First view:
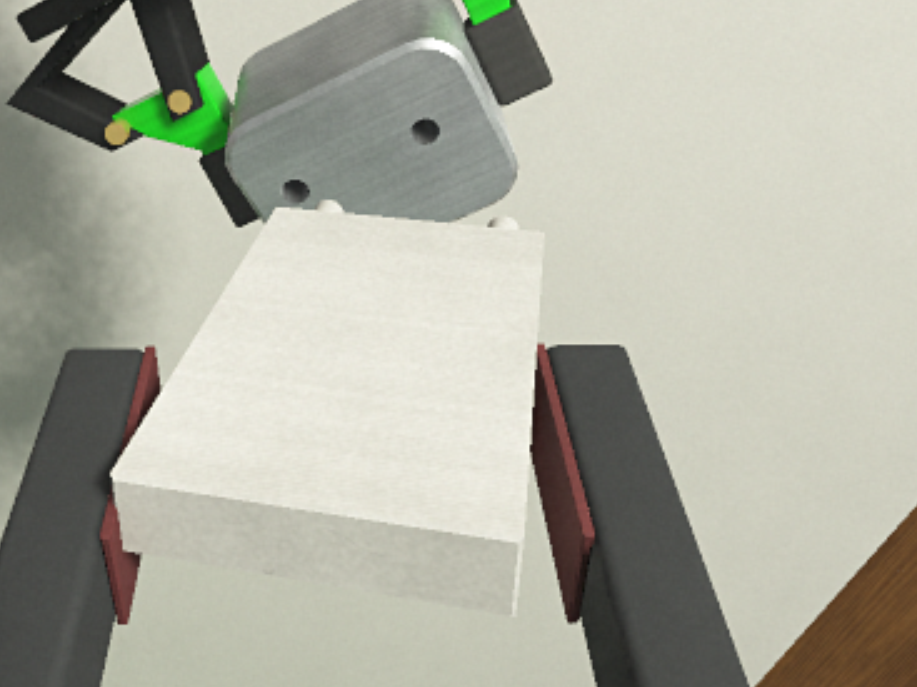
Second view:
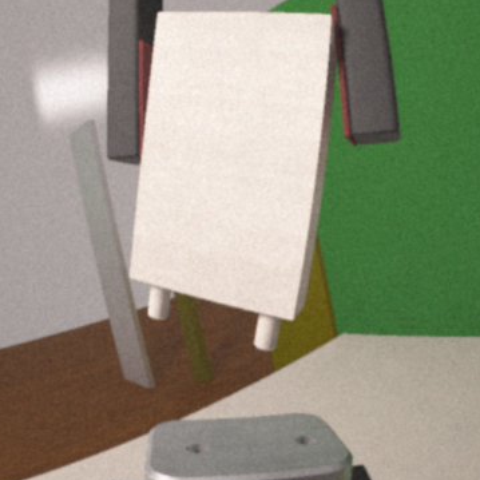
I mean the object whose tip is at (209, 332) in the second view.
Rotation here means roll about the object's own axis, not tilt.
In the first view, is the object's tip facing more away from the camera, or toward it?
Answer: away
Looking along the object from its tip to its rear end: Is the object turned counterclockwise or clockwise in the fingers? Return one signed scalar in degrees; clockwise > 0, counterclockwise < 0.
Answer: -1
